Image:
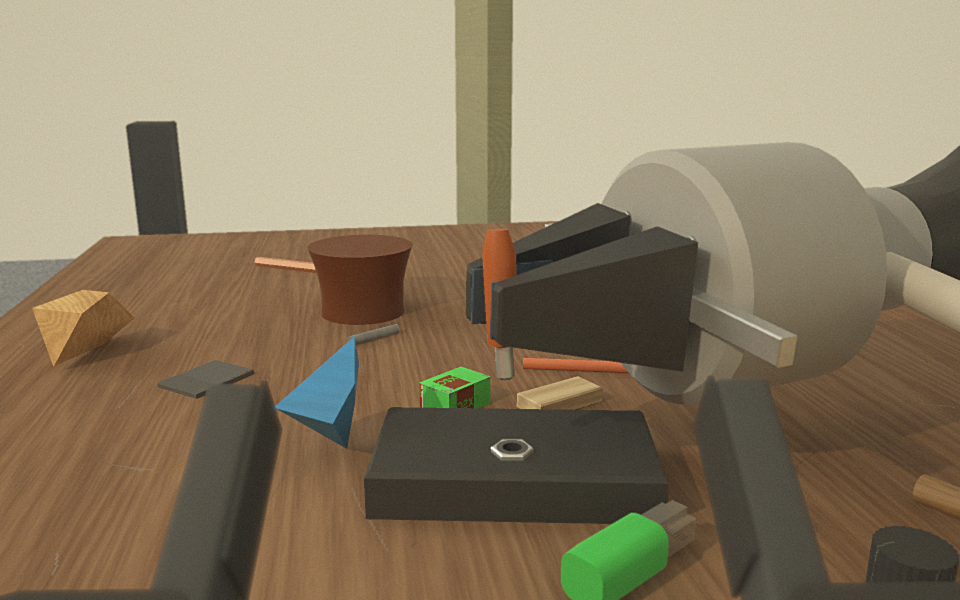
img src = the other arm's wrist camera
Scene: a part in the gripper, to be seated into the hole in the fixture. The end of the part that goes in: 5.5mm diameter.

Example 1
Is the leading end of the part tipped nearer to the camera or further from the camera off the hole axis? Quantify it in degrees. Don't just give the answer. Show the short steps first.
If it were straight, the part would be seen about 68° from end-on
It's seen about 76° from end-on
Its upper end leans 76 - 68 = 8° further from the camera, so its leading end points nearer to the camera
Answer: 8° nearer

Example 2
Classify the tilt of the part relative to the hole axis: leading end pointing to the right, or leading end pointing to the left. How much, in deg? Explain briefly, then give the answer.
Leading end at [505, 378]
30 mm back along its center line: [500, 280]
If it were straight, that would be at [506, 283]
The difference has a component of 6.1 px to the left
At about 3.38 px/mm, that's 6.1 / 3.38 = 1.8 mm
Its upper end leans asin(1.8 / 30) = 3° that way, so its leading end points to the right
Answer: 3° right

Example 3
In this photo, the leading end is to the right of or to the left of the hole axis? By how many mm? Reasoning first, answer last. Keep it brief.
Leading end at [505, 378], hole at [512, 447]
Gap along the axis ≈ 22.9 mm
Pushed straight in, it lands at [505, 447]
Its miss has a component of 7.0 px to the left
Scale that way ≈ 3.21 px/mm
Offset = 7.0 / 3.21 = 2.2 mm
Answer: 2.2 mm left
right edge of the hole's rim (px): [522, 447]
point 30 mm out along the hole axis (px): [513, 356]
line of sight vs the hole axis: 63°
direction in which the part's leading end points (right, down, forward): [0.06, 0.99, 0.15]
